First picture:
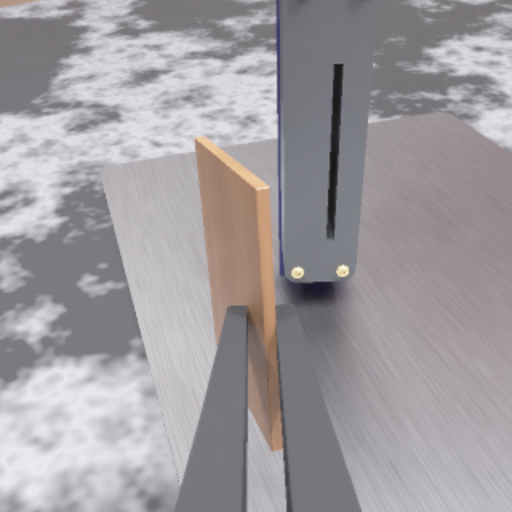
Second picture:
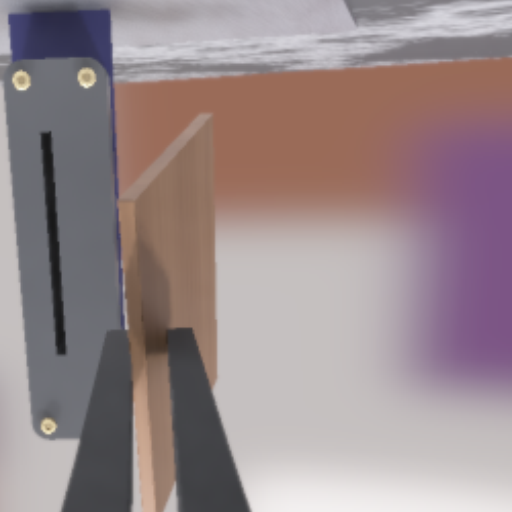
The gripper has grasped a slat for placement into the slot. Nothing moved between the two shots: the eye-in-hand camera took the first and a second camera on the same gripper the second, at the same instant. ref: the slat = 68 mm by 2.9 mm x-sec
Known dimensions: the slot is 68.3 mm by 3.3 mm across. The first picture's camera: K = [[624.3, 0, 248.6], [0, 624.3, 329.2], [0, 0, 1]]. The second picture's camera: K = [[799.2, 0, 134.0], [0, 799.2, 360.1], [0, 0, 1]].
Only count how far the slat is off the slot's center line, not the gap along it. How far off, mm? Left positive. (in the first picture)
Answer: 43.7 mm
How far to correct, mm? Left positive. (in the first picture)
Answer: -43.7 mm
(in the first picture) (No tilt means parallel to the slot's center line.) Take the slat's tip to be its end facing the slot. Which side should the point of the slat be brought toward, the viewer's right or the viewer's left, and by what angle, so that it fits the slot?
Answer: The viewer's right, 17°
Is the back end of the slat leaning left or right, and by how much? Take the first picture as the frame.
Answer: Right, 17°
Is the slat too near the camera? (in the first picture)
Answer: No
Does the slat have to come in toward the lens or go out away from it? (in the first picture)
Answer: in
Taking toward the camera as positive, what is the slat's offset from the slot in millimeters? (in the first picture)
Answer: -2.0 mm
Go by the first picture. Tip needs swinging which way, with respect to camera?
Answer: Toward the camera.
